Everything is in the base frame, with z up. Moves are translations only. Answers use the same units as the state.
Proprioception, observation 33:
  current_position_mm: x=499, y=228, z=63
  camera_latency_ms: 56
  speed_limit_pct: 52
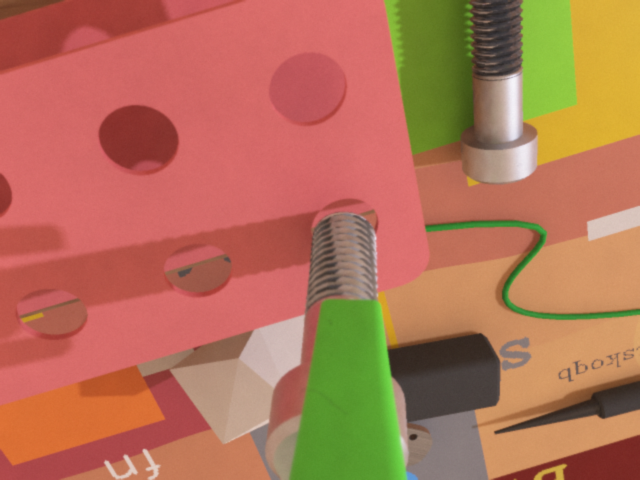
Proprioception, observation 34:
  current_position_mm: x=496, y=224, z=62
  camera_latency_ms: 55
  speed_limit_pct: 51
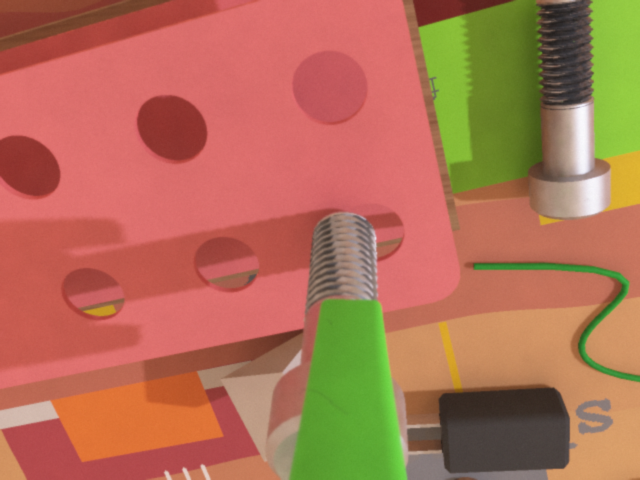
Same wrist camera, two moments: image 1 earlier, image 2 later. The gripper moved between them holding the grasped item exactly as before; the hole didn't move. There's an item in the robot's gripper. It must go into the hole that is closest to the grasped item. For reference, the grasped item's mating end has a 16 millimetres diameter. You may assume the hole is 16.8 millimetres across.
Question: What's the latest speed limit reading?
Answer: 51%

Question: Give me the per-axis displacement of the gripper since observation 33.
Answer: x=-3, y=-4, z=-1
